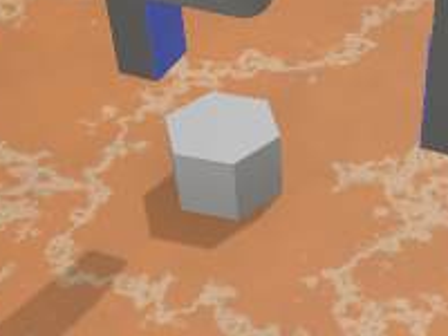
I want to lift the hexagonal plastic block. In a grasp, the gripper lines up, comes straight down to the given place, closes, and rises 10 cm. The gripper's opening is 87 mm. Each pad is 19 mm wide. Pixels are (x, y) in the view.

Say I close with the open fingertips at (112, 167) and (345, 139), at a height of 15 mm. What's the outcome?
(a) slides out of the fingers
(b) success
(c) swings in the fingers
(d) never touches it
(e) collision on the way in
b
